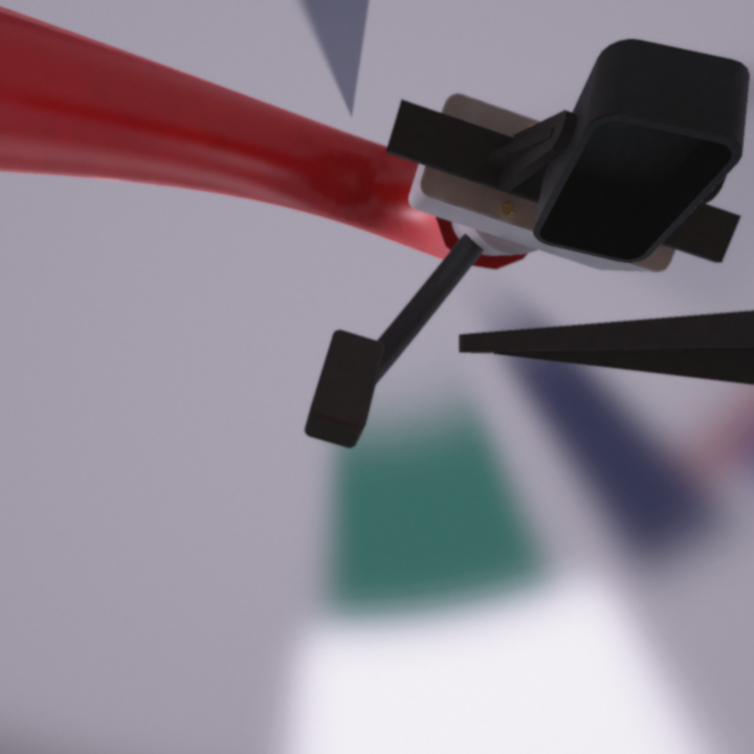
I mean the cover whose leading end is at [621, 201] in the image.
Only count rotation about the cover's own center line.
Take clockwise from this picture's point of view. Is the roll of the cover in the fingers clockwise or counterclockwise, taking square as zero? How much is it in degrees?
Counterclockwise, 8.5°
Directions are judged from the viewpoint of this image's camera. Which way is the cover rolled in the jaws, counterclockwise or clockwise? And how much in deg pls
Counterclockwise, 8.5°
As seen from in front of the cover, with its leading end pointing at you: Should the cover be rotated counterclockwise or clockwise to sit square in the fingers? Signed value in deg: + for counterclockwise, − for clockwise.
-8.5
